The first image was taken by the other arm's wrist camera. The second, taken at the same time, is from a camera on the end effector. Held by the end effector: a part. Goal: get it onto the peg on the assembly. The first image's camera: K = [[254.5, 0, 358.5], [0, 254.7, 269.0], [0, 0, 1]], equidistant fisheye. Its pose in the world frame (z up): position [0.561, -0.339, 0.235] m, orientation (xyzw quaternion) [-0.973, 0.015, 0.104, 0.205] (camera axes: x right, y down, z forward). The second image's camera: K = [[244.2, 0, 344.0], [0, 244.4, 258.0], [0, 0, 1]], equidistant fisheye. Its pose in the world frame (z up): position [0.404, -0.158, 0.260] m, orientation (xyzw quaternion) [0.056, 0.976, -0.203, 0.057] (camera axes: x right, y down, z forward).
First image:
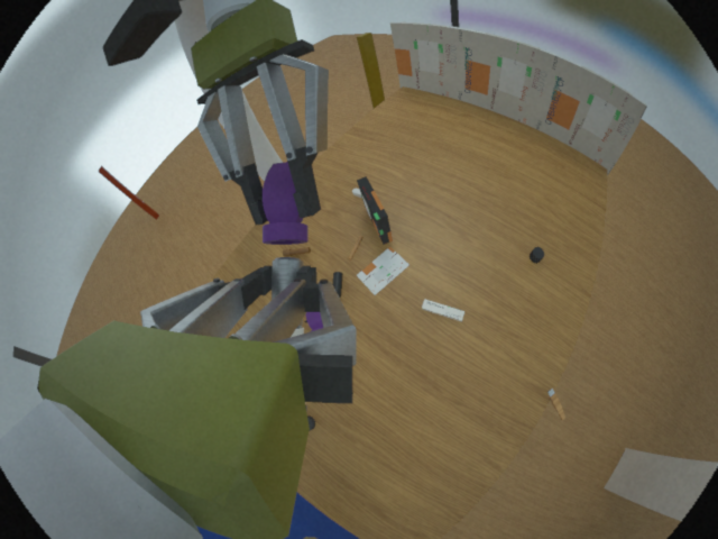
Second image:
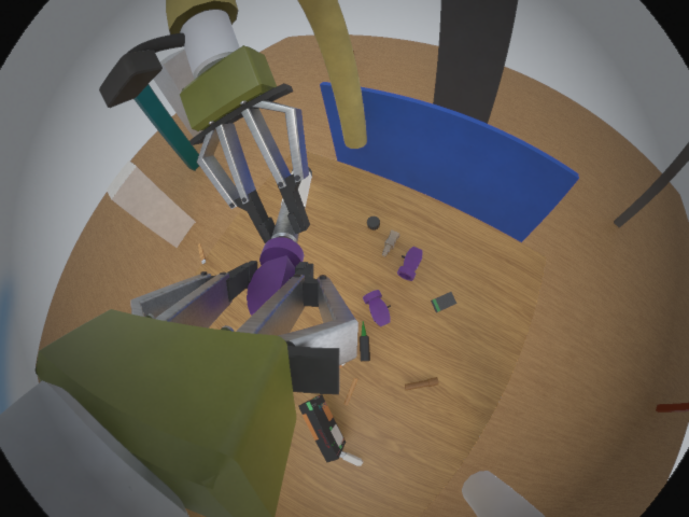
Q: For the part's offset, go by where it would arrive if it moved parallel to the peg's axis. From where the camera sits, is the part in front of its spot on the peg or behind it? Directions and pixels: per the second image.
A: in front

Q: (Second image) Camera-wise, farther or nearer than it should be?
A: Nearer

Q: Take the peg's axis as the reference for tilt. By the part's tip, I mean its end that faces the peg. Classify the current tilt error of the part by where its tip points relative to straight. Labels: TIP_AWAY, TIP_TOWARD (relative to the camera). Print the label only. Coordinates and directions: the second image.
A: TIP_AWAY

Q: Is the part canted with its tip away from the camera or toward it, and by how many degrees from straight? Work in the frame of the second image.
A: Tip away from the camera, 7°

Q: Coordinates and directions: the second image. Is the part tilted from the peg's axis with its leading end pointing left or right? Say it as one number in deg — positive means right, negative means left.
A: 3

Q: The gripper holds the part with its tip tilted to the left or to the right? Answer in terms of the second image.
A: The tip is tilted to the right.
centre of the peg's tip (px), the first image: (288, 259)
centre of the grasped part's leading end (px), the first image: (285, 242)
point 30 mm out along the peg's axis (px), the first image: (290, 221)
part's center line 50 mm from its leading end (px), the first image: (286, 179)
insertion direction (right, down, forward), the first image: [0.00, 0.99, -0.12]
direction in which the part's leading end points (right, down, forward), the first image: [0.03, 1.00, 0.00]
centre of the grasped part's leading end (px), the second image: (283, 253)
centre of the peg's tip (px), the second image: (283, 243)
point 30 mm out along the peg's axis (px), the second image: (277, 271)
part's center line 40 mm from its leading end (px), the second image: (272, 290)
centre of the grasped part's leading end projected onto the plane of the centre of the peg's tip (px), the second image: (285, 242)
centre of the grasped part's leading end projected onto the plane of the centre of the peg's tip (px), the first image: (284, 259)

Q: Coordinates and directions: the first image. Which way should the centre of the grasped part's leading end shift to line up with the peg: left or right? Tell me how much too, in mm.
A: right, 2.7 mm

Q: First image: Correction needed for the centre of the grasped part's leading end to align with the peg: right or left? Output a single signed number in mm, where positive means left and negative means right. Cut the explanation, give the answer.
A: -2.7
